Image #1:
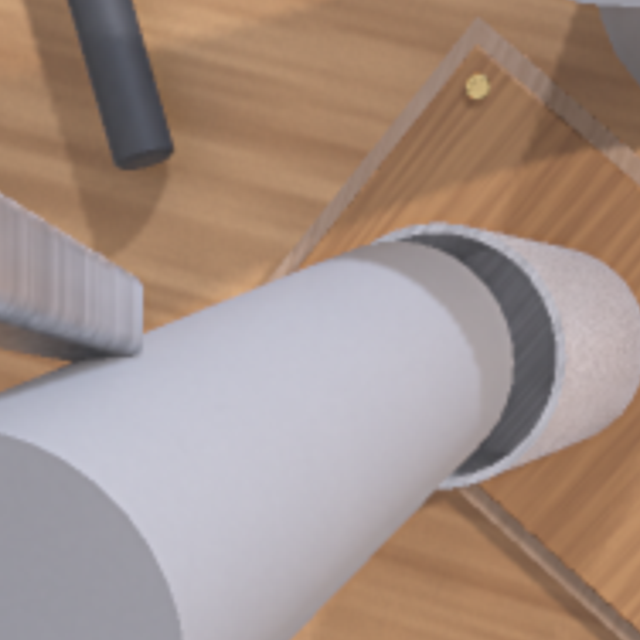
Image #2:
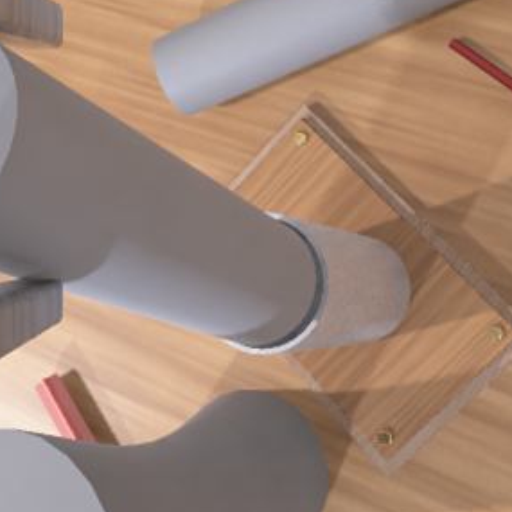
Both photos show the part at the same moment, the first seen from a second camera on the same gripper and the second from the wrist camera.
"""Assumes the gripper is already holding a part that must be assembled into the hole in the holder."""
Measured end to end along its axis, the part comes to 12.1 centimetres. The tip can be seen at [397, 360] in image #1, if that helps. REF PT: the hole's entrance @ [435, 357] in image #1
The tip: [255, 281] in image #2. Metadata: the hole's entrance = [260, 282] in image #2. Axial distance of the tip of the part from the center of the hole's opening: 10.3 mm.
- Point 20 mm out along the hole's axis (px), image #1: [398, 360]
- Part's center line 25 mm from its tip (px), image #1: [346, 394]
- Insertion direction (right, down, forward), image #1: [0.26, -0.14, 0.96]
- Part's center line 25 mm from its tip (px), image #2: [213, 262]
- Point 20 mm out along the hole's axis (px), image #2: [228, 280]
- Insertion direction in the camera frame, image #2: [0.44, 0.14, 0.89]
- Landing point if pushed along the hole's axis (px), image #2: [270, 282]
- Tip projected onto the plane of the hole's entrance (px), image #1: [416, 358]

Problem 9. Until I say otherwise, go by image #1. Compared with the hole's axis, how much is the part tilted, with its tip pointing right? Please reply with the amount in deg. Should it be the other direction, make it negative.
-1

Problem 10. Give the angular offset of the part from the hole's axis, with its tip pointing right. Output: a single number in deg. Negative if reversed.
-1

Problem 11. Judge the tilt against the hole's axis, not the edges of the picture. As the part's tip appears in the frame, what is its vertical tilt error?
Tip tilted up

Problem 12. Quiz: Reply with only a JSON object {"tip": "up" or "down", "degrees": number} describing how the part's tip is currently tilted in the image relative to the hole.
{"tip": "up", "degrees": 8}
